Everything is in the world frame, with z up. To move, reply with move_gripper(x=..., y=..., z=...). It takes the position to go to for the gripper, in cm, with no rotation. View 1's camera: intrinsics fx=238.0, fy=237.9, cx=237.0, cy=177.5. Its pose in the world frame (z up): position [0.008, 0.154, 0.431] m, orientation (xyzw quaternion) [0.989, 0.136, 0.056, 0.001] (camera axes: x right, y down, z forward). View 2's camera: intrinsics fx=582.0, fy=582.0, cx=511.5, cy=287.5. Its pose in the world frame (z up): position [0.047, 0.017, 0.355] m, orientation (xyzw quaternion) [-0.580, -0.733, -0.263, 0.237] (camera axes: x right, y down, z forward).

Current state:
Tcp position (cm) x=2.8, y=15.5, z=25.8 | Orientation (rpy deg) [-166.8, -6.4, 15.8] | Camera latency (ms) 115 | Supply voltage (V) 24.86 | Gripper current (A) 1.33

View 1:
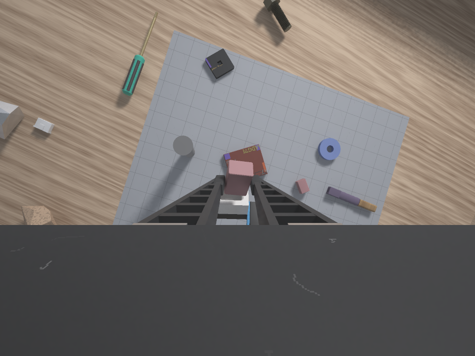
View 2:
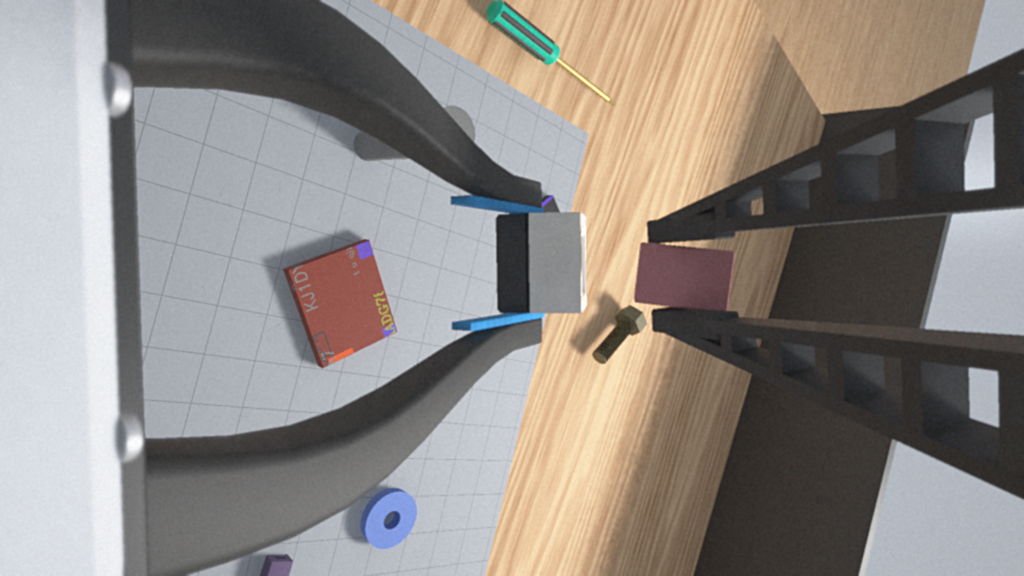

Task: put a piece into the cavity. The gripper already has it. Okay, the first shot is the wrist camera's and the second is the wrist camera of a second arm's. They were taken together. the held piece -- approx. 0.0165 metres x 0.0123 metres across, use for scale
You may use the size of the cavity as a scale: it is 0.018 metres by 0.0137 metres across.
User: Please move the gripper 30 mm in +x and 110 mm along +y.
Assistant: move_gripper(x=5.8, y=26.5, z=25.8)
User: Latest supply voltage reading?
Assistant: 24.86 V
